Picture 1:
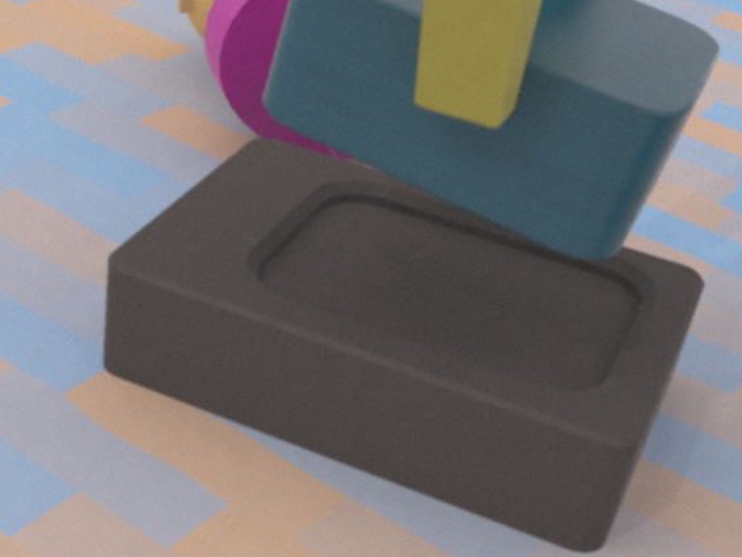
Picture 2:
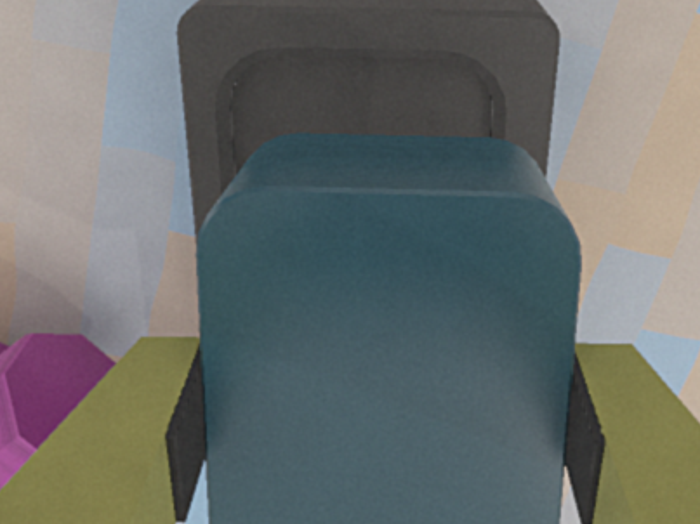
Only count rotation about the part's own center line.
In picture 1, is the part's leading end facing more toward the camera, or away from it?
away
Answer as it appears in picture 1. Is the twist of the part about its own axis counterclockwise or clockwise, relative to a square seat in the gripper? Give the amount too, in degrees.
0°
